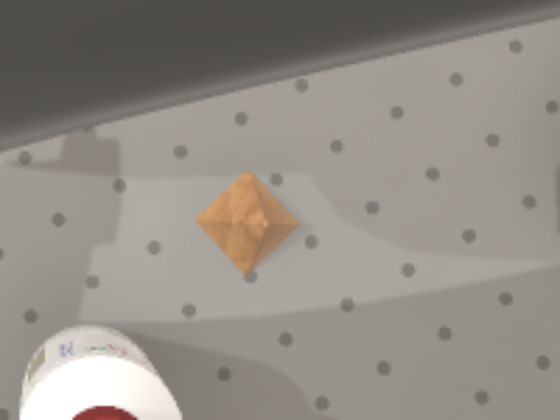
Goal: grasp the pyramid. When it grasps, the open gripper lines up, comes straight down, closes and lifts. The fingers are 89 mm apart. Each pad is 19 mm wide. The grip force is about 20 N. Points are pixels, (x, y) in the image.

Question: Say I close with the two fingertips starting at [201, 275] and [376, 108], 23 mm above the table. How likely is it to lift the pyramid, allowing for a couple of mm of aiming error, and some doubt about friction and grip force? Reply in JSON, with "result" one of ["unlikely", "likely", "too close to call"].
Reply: {"result": "likely"}
